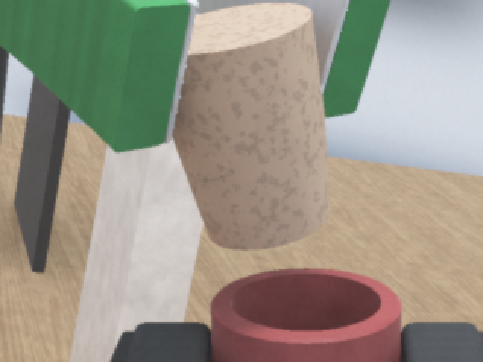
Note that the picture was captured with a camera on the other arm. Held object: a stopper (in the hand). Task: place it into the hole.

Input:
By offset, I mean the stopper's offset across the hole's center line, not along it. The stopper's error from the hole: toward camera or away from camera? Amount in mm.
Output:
Toward camera, 1 mm.
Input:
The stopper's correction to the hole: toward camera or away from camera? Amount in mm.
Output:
Away from camera, 1 mm.
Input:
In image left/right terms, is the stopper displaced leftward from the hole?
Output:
Yes
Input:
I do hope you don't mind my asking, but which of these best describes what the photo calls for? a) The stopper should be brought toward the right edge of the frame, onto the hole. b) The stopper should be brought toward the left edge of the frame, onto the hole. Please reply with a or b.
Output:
a
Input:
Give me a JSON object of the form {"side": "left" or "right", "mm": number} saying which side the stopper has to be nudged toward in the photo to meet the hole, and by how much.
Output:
{"side": "right", "mm": 5}
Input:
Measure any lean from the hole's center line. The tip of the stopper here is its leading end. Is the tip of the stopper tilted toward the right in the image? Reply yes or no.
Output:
yes
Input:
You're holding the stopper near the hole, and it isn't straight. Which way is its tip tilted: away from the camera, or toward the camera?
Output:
away
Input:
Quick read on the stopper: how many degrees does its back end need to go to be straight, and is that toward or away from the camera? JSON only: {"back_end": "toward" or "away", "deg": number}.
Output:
{"back_end": "away", "deg": 7}
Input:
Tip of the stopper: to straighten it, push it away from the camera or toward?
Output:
Toward
